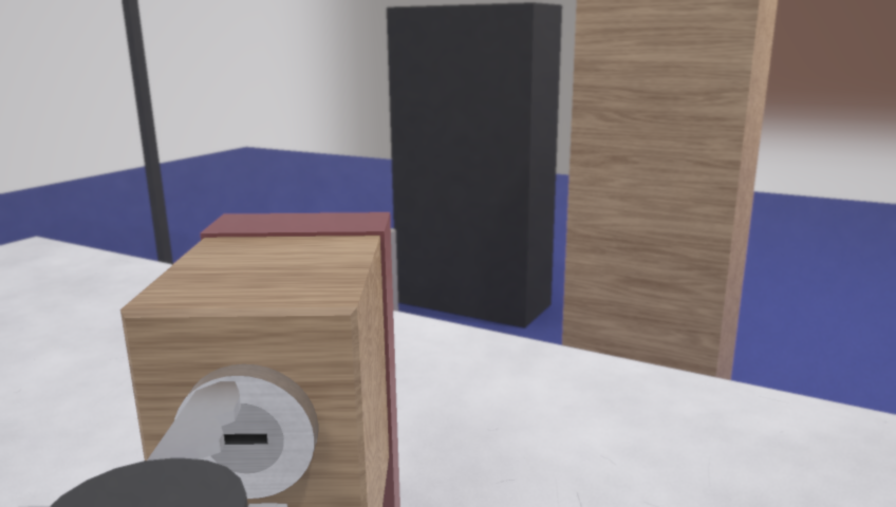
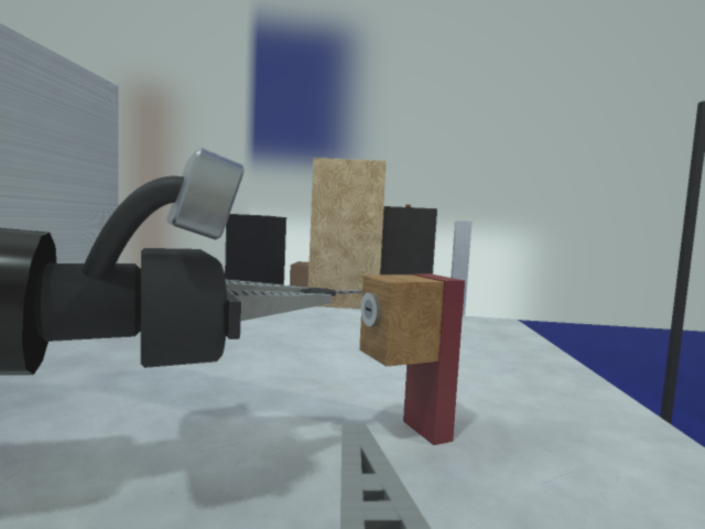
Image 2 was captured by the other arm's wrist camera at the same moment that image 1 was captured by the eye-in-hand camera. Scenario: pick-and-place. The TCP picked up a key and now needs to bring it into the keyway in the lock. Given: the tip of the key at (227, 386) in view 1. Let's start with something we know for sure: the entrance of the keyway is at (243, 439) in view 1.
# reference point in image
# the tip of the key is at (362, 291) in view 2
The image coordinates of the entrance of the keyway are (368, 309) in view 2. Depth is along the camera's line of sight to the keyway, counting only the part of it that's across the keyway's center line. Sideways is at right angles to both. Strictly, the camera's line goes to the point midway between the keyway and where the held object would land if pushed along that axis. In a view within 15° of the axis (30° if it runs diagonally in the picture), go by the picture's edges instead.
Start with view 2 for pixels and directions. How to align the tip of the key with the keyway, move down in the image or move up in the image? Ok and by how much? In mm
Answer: 13 mm down
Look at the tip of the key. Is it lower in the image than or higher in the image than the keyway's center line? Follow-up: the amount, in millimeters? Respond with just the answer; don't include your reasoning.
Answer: 13 mm higher
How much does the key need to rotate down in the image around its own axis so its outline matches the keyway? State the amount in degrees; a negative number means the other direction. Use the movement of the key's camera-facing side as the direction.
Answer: 0
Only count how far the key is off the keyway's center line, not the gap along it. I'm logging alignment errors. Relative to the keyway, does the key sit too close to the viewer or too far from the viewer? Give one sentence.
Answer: It sits too close to the viewer.
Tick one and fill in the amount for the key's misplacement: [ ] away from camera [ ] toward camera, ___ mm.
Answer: Toward camera, 3 mm
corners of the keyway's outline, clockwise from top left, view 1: (219, 433), (267, 433), (268, 444), (220, 444)
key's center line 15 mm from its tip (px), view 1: (197, 436)
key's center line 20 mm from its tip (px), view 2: (337, 292)
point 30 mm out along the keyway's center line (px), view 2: (331, 310)
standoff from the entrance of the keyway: 6 mm
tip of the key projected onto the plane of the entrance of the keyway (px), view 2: (369, 291)
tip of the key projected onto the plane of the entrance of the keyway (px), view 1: (238, 370)
